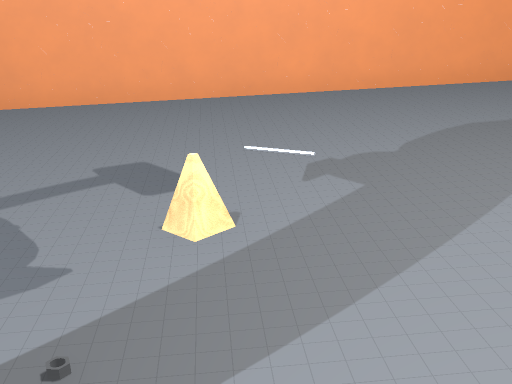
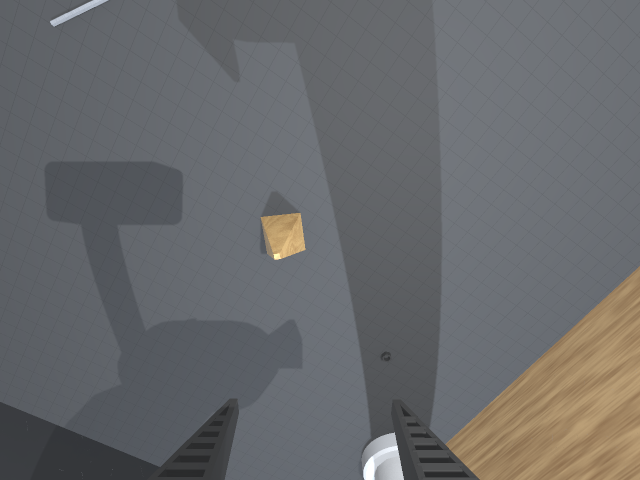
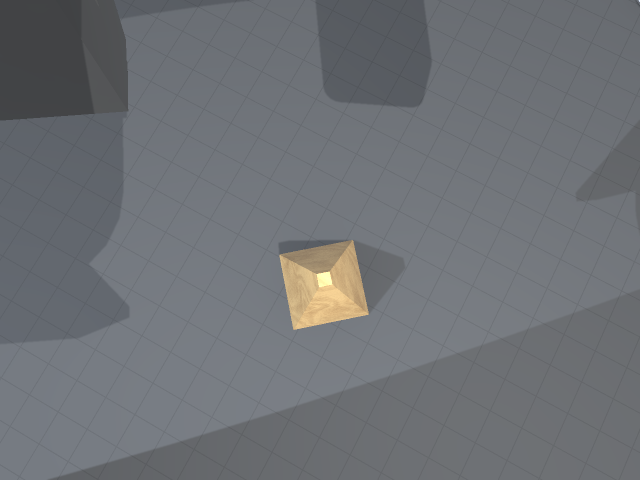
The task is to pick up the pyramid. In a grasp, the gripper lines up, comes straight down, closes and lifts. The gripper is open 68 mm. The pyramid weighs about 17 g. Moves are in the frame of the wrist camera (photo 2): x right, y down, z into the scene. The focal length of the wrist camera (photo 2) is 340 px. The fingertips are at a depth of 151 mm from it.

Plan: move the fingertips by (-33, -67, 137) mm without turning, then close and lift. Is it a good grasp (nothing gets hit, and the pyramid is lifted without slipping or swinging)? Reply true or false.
true

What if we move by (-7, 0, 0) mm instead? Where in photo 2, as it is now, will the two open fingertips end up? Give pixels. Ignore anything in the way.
(222, 405) and (376, 406)

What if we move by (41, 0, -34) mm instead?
(335, 454) and (532, 454)

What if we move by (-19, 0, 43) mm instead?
(222, 369) and (341, 369)

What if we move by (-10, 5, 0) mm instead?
(215, 418) and (369, 418)

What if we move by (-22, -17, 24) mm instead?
(207, 350) and (340, 350)
